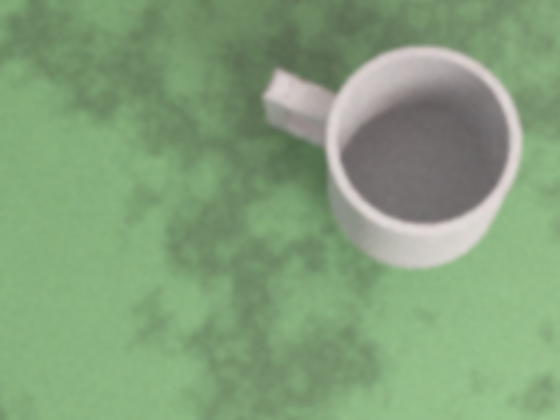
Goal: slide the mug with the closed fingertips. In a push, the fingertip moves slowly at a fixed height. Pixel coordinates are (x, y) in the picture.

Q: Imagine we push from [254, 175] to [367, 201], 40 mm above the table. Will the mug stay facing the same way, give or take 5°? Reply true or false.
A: false
